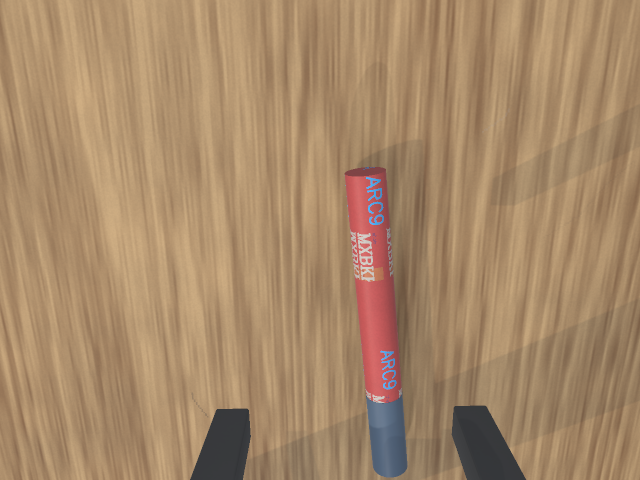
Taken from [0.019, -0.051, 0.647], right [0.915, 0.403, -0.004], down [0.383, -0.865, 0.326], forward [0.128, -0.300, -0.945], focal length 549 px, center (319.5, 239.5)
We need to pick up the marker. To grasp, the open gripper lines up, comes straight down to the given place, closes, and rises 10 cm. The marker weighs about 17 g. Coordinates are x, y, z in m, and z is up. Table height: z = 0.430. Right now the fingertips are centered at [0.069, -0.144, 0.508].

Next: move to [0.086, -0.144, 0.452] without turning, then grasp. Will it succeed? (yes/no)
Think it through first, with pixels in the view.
Open fingertips: [307, 346] and [459, 344]
Their height above the table: 0.022 m
Way in: clear.
Between the pads: nothing. They close 0.006 m short of it.
Answer: no
